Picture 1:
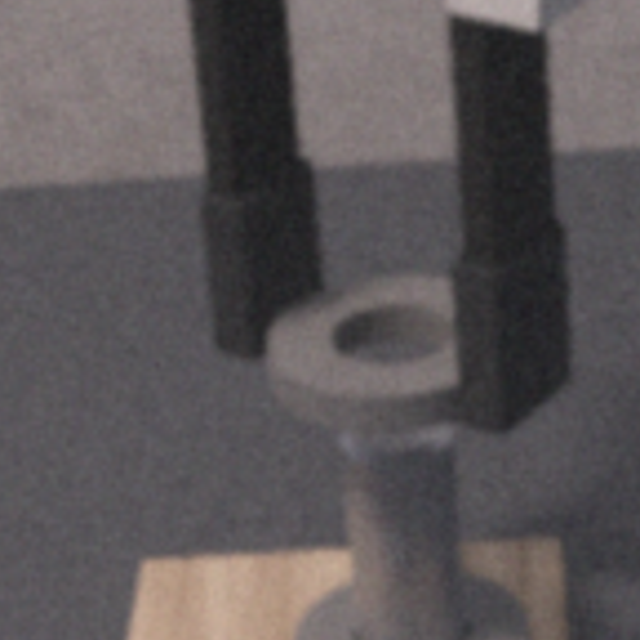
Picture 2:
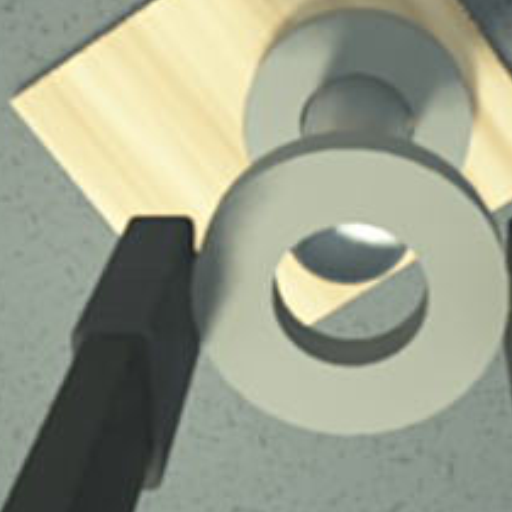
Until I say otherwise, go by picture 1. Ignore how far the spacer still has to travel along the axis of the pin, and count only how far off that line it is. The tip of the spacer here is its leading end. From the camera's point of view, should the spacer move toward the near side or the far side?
Toward the far side.

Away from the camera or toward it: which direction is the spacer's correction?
Away from the camera.

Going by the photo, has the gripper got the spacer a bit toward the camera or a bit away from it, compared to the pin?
A bit toward the camera, 1.0 mm.

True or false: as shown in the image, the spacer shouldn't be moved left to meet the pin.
False

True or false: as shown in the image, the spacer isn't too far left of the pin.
True

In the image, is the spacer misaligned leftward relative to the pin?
No
